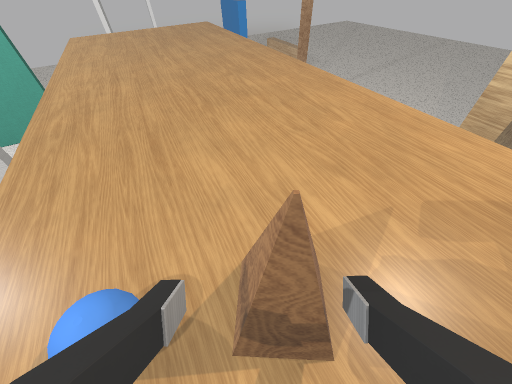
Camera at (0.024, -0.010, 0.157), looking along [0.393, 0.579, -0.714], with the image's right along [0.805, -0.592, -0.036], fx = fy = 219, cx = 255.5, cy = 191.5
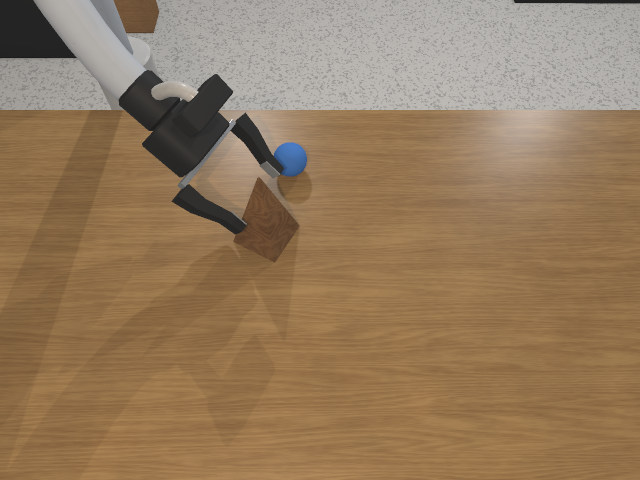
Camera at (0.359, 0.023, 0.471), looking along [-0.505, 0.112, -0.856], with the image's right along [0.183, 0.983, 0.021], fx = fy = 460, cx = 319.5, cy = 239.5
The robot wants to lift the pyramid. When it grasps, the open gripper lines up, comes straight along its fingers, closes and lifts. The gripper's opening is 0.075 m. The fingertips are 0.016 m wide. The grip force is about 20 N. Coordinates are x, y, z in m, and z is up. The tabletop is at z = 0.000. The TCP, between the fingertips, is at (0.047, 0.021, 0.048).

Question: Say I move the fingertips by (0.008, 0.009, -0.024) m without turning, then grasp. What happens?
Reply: It's held firmly, and lifts cleanly.

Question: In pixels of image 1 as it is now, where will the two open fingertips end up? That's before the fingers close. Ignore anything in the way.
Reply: (202, 287) and (328, 285)

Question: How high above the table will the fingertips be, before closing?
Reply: 0.024 m
